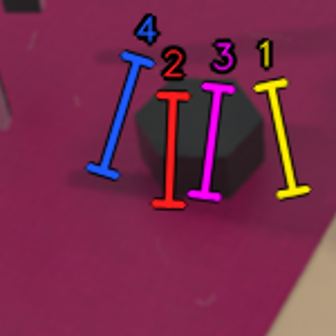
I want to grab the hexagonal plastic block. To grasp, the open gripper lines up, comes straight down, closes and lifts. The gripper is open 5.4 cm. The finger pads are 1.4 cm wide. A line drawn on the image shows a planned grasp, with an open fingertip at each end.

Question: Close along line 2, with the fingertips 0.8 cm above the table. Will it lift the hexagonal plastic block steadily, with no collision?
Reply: Yes.
